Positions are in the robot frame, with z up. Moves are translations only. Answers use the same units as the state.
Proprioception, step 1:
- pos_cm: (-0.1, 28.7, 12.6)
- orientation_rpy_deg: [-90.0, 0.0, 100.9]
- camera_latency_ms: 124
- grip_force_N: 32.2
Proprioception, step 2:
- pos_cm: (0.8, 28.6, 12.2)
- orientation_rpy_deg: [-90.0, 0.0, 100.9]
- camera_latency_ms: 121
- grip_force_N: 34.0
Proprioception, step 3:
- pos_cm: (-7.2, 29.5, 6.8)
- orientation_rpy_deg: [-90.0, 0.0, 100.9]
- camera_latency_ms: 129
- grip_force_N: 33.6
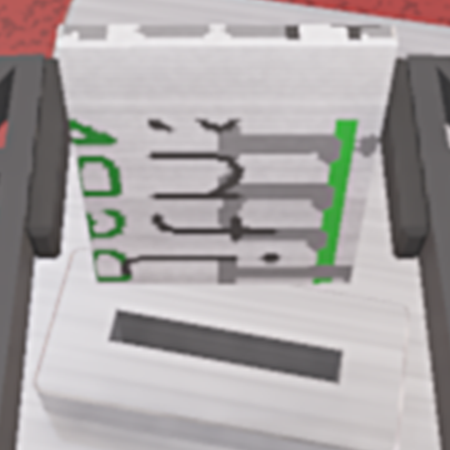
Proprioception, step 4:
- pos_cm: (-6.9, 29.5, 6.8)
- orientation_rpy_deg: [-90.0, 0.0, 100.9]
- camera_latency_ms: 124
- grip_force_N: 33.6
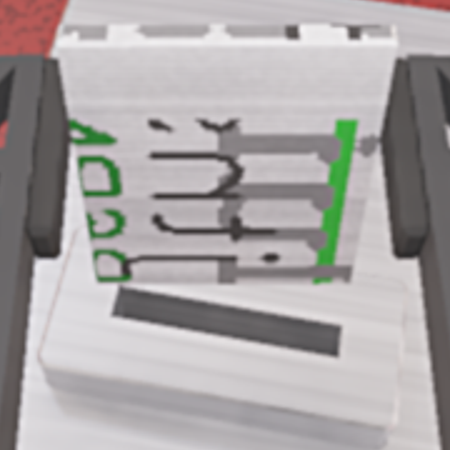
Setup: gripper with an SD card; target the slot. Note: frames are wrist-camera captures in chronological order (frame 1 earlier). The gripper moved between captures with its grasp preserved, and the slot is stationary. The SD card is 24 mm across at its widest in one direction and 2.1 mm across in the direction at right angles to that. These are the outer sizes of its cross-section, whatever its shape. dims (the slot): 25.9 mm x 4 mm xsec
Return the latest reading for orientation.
[-90.0, 0.0, 100.9]
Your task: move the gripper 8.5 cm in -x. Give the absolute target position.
(-15.4, 29.5, 6.8)
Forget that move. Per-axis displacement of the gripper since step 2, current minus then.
(-7.7, 0.9, -5.4)
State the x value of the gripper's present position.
-6.9 cm
